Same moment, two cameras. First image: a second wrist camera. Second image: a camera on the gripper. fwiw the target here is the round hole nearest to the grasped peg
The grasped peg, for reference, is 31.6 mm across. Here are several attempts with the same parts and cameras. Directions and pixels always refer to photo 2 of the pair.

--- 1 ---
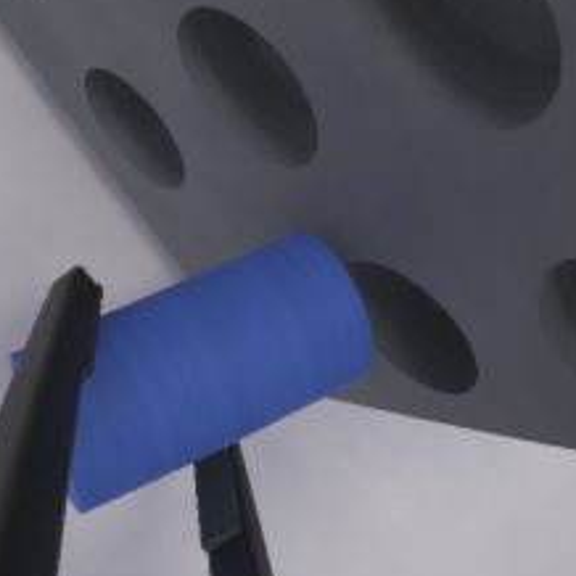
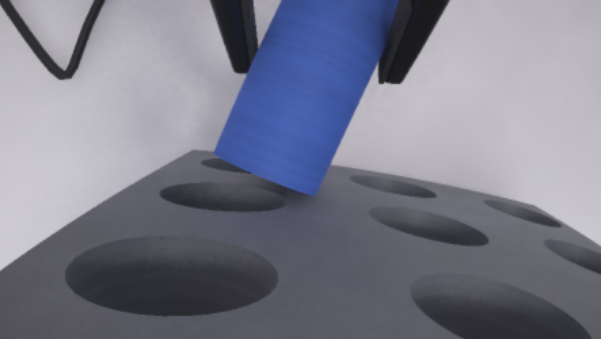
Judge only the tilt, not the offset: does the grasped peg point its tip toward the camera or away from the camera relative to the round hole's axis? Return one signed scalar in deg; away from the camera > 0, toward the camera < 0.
-3.8
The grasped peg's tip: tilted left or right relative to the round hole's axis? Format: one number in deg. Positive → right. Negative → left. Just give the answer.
-16.9
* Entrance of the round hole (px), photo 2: (223, 195)
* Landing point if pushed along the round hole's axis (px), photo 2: (263, 189)

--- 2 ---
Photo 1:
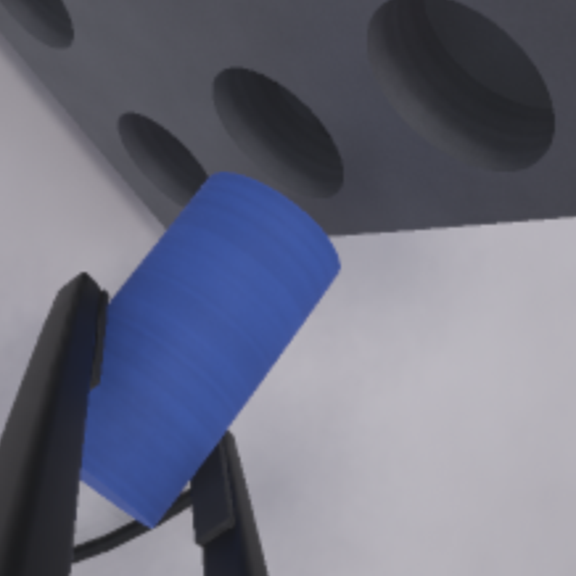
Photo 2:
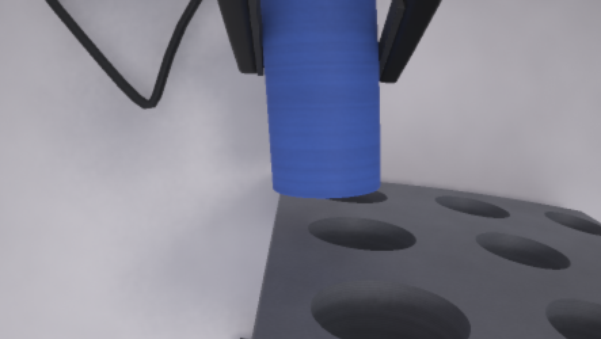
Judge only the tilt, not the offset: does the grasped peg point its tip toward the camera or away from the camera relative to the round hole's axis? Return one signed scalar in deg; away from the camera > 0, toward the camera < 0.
1.6
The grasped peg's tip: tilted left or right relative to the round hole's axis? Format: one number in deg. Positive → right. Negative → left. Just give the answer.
5.7
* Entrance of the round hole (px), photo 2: (362, 232)
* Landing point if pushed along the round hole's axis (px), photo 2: (322, 230)
